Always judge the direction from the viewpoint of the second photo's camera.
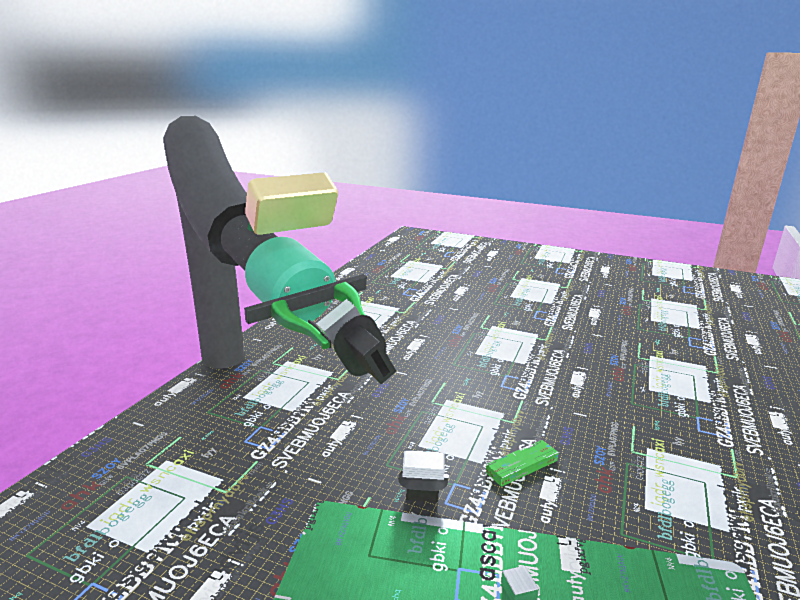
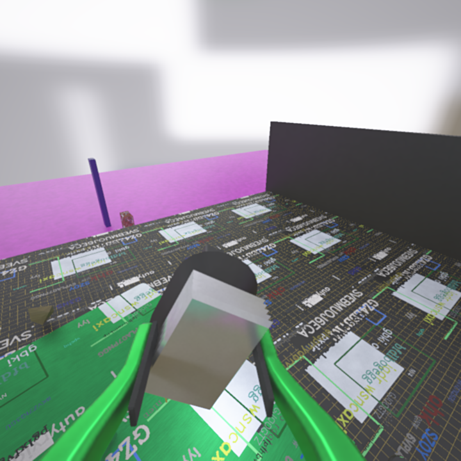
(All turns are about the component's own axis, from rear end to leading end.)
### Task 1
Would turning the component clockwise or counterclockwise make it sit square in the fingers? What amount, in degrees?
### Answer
counterclockwise, 27°
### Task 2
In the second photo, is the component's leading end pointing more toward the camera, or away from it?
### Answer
away
